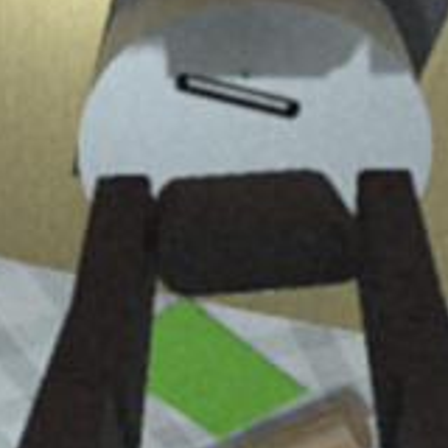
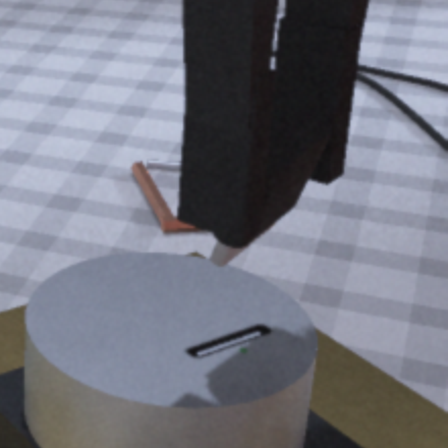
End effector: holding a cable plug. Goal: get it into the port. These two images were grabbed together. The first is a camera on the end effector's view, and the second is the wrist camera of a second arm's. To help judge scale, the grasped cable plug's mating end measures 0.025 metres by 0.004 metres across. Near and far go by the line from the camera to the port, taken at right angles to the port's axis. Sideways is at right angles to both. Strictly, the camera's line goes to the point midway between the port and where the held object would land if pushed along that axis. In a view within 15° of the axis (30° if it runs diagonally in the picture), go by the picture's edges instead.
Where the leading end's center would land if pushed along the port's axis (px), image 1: (239, 92)
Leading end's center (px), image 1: (239, 182)
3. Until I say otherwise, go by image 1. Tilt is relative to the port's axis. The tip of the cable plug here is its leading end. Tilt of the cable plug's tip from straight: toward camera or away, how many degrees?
Away, 19°
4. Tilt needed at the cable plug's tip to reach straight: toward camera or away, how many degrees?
Toward, 19°
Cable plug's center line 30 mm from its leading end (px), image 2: (284, 151)
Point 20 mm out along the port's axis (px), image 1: (238, 153)
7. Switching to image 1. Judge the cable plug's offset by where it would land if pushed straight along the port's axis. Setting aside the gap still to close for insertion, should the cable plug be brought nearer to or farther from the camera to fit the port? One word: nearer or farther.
farther
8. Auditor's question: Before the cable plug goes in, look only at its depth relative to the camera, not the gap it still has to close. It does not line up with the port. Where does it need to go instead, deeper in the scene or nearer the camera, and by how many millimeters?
Deeper in the scene, 0.9 mm
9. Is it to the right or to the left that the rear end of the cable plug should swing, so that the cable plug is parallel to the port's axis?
Left
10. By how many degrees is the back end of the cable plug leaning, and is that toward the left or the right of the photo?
5°, toward the right.
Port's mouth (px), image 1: (238, 95)
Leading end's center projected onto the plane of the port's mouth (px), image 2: (232, 342)
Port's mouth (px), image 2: (229, 341)
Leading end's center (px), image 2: (242, 241)
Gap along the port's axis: 30.0 mm
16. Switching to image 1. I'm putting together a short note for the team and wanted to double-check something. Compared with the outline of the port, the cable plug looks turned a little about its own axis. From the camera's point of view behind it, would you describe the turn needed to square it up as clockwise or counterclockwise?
Clockwise
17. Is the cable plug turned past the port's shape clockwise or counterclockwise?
counterclockwise
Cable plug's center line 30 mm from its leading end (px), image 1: (261, 251)
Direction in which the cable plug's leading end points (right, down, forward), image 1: [-0.11, -0.32, 0.94]
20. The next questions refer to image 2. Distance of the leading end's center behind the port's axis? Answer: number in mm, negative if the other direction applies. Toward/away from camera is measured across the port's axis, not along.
-0.6
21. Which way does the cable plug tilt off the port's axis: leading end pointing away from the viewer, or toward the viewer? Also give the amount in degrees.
Away, 14°
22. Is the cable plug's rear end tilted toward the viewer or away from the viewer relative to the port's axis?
Toward
